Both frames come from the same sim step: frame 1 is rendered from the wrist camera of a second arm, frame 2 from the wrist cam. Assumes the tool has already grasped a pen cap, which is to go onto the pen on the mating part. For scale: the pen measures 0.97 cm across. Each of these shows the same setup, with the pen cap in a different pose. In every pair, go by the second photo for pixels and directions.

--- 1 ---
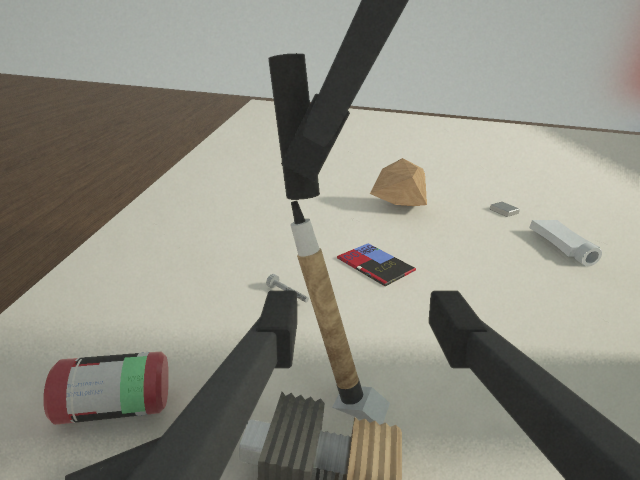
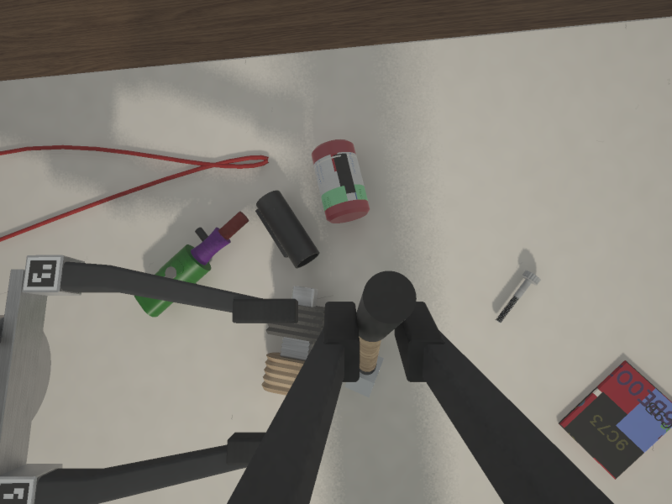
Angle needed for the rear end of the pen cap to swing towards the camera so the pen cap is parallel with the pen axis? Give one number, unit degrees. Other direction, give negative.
-8.6
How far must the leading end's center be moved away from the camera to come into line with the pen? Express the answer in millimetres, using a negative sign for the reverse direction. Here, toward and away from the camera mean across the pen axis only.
4
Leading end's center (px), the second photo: x=372, y=323

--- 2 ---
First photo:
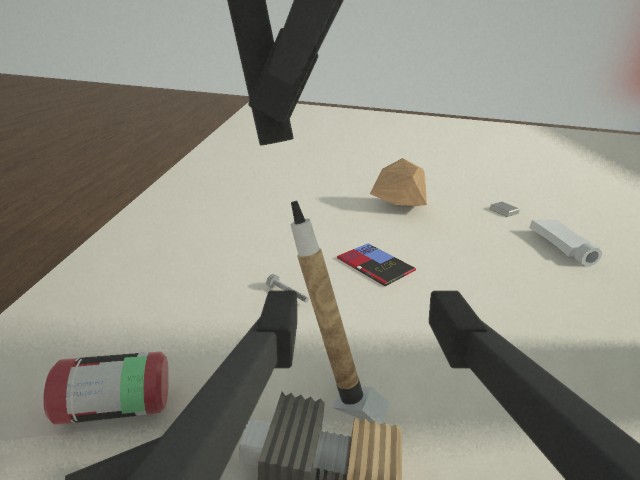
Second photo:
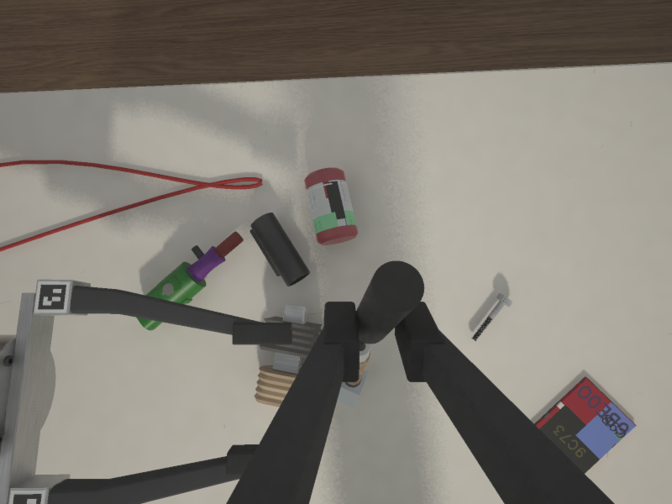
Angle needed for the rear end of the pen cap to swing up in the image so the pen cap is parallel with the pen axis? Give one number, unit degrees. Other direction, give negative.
4.2
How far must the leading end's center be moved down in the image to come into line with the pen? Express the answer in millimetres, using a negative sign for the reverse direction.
0
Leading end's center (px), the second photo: x=369, y=325

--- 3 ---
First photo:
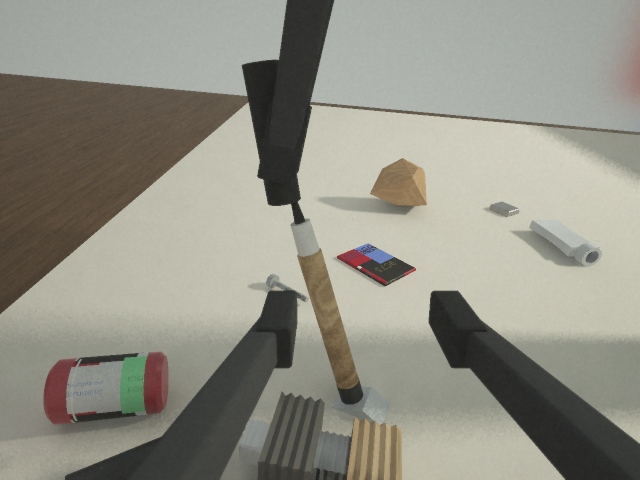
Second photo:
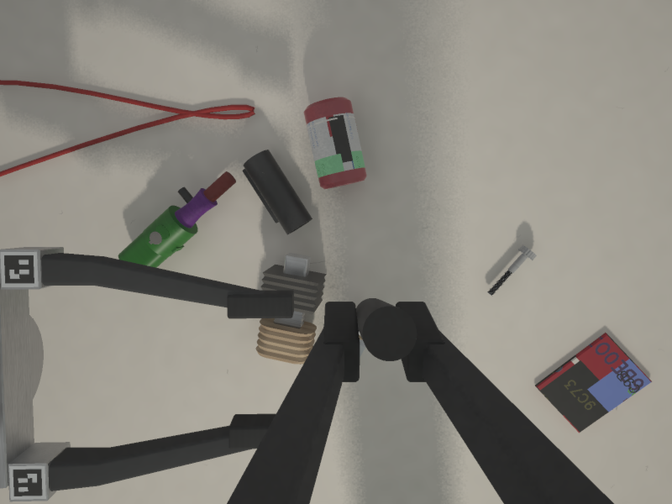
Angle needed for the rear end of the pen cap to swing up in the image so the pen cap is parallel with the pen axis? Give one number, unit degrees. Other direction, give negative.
7.0
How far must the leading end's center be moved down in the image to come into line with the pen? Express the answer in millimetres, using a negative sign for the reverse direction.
4
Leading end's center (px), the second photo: x=372, y=316

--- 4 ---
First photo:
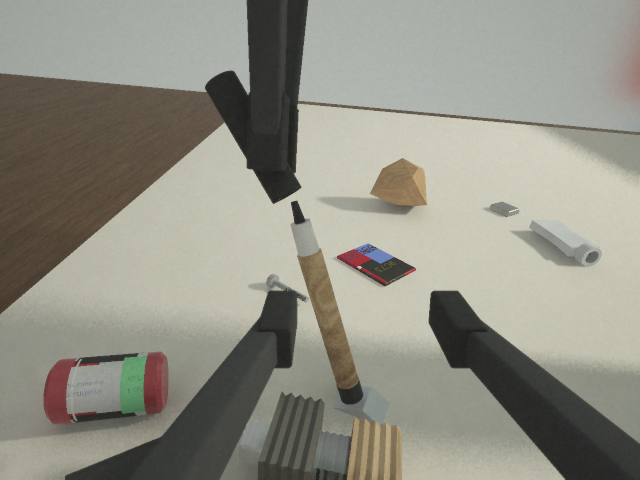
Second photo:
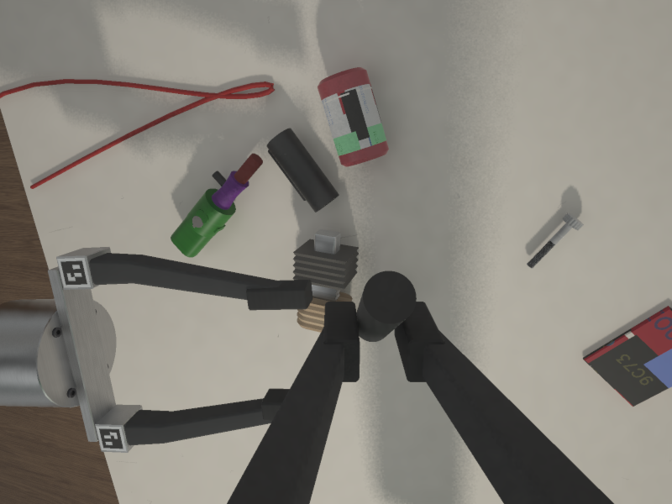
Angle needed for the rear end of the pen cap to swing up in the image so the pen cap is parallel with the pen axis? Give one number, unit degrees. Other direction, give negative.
-16.0
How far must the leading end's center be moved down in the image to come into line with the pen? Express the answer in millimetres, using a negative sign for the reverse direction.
2
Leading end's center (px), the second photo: x=372, y=323

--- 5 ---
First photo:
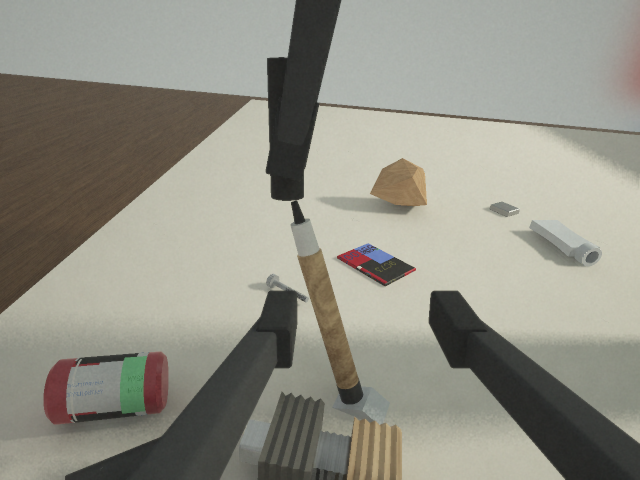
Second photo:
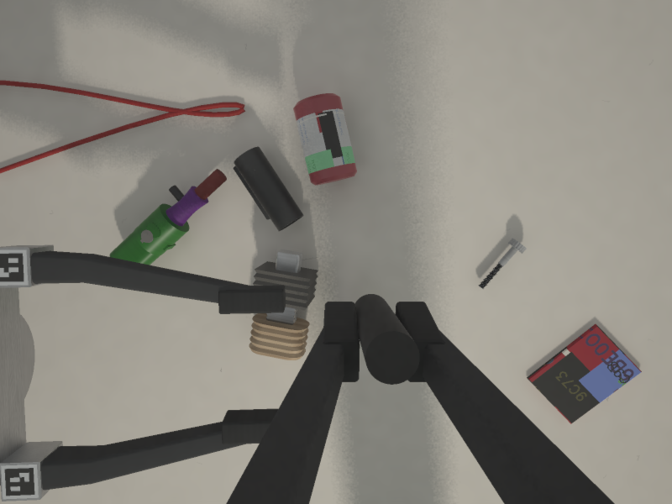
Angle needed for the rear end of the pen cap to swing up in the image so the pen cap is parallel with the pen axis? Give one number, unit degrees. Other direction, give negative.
15.5
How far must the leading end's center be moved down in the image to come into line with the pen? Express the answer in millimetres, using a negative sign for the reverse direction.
3
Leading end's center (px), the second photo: x=370, y=311

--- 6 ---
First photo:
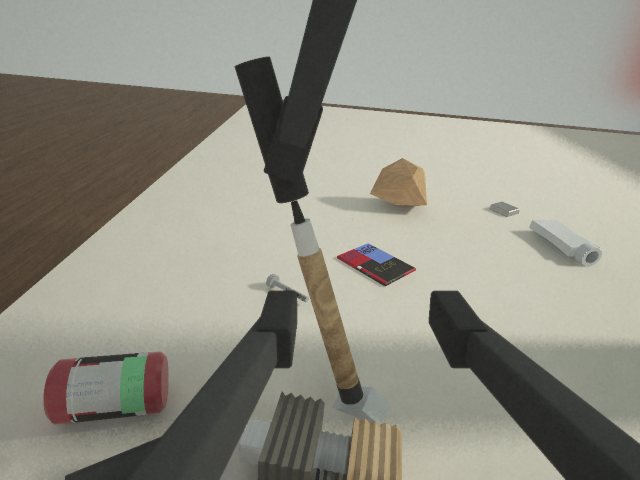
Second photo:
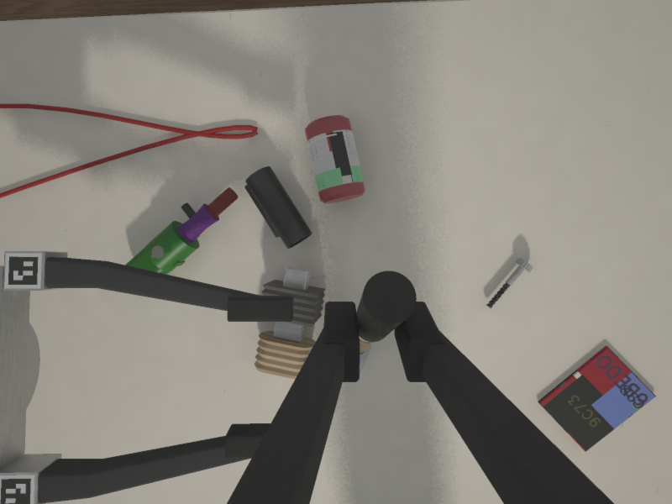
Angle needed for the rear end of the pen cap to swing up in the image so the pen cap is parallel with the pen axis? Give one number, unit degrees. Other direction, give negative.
0.0
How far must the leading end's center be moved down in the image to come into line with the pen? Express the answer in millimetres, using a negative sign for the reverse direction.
0
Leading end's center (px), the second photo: x=372, y=323
